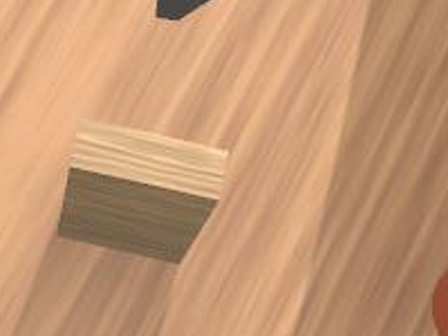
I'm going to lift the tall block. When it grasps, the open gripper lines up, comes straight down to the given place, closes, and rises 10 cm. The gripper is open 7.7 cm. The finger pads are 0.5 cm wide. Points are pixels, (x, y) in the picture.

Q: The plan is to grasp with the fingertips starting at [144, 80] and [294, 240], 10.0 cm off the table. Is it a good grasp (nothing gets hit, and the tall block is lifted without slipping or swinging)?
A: No
